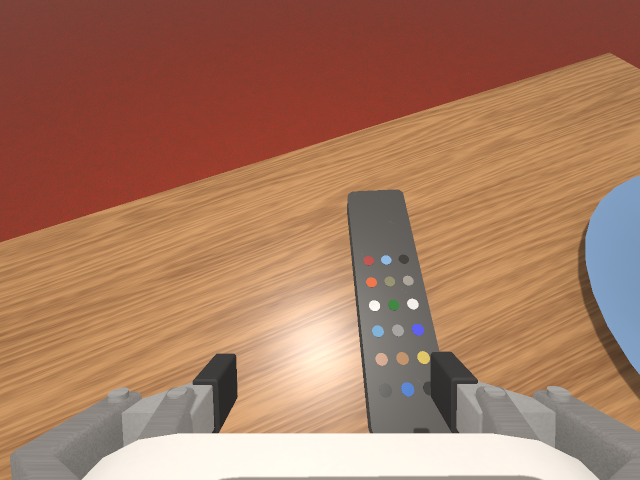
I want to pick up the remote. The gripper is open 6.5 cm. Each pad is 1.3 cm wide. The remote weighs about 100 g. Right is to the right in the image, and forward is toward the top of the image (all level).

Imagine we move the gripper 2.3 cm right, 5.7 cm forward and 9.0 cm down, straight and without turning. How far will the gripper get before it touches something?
About 8.7 cm

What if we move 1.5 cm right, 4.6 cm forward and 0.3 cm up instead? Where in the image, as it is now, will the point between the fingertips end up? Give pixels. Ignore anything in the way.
(367, 252)

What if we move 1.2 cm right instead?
(369, 375)
